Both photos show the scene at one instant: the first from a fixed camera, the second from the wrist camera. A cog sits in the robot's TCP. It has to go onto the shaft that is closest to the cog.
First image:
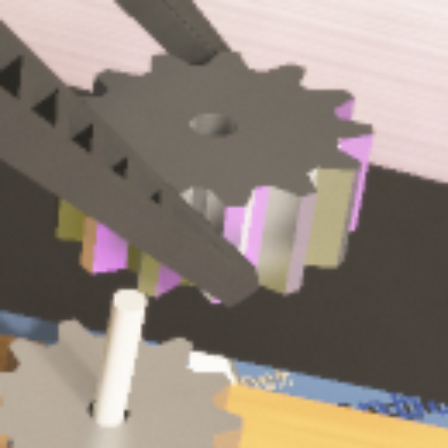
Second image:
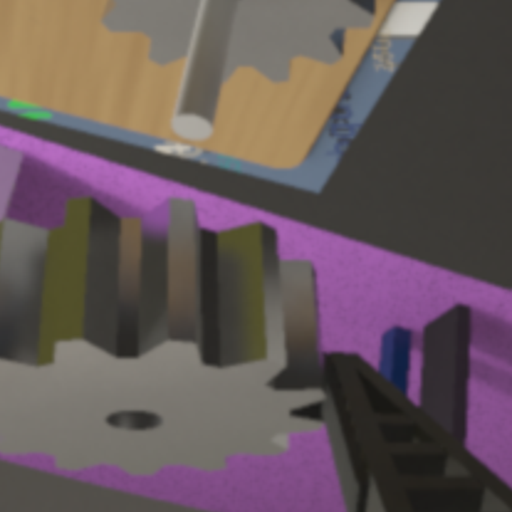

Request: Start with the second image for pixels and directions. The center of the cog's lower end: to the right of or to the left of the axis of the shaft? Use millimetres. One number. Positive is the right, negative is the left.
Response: -2.6
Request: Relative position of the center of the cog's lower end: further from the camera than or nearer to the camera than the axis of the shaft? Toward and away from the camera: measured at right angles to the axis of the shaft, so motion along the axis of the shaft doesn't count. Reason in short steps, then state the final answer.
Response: The second image: leading end at [136, 296], shaft at [191, 127]
The first image: leading end at [201, 220], shaft at [129, 300]
Let g be the gap along the axis, d the offset away from the second image's camera, and s the offset to the right in the second image
s ≈ -2.6 mm
In the second image it looks 25.9 mm out along the axis: 0.81 g + 0.58 d + 0.01 s = 25.9
In the first image it looks 9.8 mm across the axis (right is positive): 1.0 d + 0.02 s = 9.8
Solving: g = 25.0 mm, d = 9.9 mm
So: further
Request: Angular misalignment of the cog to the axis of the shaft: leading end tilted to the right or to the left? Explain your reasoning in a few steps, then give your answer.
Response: Leading end at [136, 296]
10 mm back along its center line: [135, 358]
If it were straight, that would be at [123, 358]
The difference has a component of 11.8 px to the right
At about 7.01 px/mm, that's 11.8 / 7.01 = 1.7 mm
Its back end leans asin(1.7 / 10) = 10° that way, so its leading end points to the left
So: left
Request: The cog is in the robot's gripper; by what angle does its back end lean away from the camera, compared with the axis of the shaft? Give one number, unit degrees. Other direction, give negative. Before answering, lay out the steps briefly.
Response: If it were straight, the cog would be seen about 65° from end-on
It's seen about 62° from end-on
Its back end leans 65 - 62 = 3° nearer to the camera, so its leading end points further from the camera
So: -3
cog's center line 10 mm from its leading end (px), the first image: [208, 171]
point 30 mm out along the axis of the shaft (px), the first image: [152, 181]
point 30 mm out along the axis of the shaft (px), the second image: [153, 304]
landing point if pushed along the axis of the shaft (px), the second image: [168, 158]
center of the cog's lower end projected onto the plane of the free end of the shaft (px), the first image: [179, 318]
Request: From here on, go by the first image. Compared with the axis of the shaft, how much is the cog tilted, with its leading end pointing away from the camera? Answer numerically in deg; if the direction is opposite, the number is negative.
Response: -10
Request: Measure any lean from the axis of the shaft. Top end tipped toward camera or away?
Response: away
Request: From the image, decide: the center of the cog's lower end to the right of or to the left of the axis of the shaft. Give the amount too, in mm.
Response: 9.8 mm right
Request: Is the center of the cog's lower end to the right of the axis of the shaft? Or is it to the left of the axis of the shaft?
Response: right
